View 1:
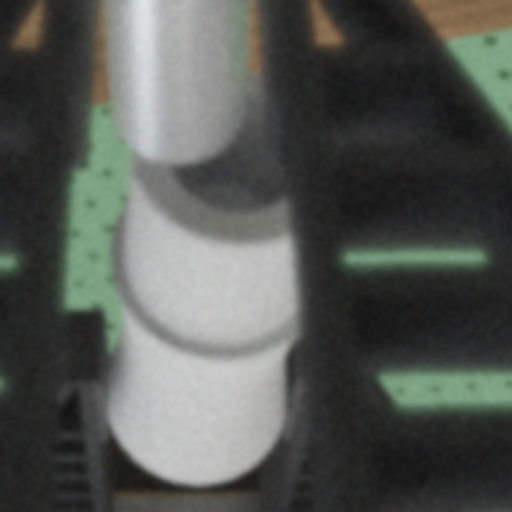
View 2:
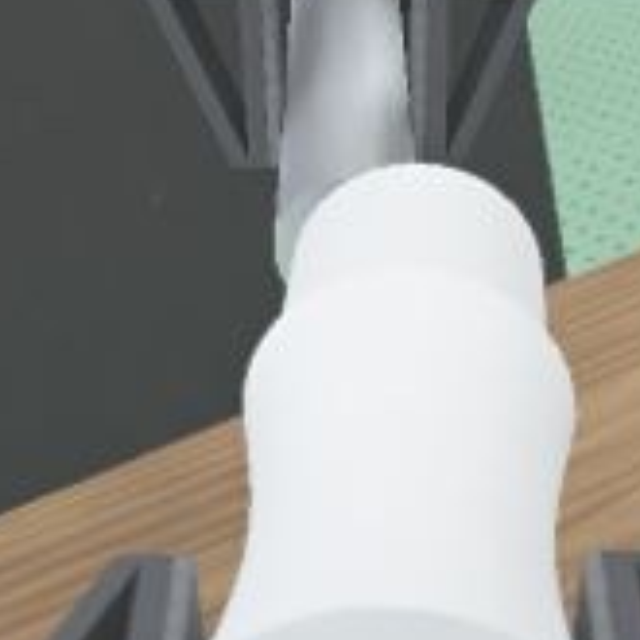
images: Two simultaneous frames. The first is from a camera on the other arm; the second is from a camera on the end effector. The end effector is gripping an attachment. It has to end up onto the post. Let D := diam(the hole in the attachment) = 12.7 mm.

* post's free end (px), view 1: [178, 106]
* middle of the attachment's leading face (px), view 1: [236, 150]
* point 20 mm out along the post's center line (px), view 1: [179, 229]
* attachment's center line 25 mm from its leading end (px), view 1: [213, 284]
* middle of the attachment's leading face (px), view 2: [417, 280]
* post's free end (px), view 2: [348, 249]
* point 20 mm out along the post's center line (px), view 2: [350, 382]
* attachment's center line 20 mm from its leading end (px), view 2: [408, 429]
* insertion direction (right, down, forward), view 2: [-0.04, -0.62, 0.78]
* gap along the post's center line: 6 mm
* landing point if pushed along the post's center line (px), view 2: [414, 243]
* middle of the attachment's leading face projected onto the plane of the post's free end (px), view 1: [237, 109]

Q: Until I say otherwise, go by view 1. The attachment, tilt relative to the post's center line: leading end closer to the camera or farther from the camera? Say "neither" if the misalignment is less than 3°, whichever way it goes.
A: neither

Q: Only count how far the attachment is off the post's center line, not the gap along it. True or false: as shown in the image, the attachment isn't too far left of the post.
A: True

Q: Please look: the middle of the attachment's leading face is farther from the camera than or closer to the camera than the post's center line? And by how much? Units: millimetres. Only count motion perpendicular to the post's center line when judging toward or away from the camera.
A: 0 mm
